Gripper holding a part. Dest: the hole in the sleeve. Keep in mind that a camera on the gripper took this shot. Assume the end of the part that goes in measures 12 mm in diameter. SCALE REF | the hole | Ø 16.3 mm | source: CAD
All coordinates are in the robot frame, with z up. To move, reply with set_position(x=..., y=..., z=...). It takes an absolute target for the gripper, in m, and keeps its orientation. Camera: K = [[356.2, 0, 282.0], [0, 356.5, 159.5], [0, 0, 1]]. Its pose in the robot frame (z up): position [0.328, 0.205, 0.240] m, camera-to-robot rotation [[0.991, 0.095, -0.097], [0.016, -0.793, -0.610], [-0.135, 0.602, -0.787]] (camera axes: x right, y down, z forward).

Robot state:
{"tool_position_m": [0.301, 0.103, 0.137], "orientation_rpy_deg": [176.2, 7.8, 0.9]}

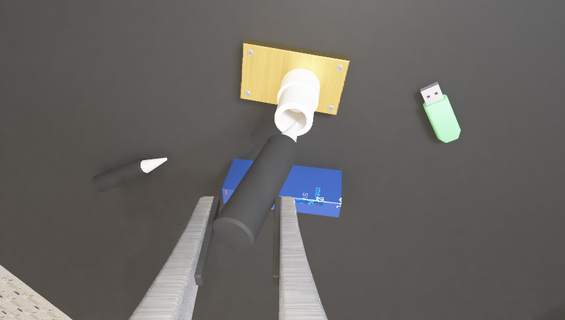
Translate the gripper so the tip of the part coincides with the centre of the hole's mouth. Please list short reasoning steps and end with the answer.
Now at [0.301, 0.103, 0.137]
Move by [-0.004, -0.010, -0.020]
x: 0.301 - 0.004 = 0.297
y: 0.103 - 0.010 = 0.093
z: 0.137 - 0.020 = 0.117
So: set_position(x=0.297, y=0.093, z=0.117)

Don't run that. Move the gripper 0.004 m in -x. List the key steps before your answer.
Now at [0.301, 0.103, 0.137]
Move by [-0.004, 0.000, 0.000]
x: 0.301 - 0.004 = 0.297
y: 0.103 + 0.000 = 0.103
z: 0.137 + 0.000 = 0.137
So: set_position(x=0.297, y=0.103, z=0.137)
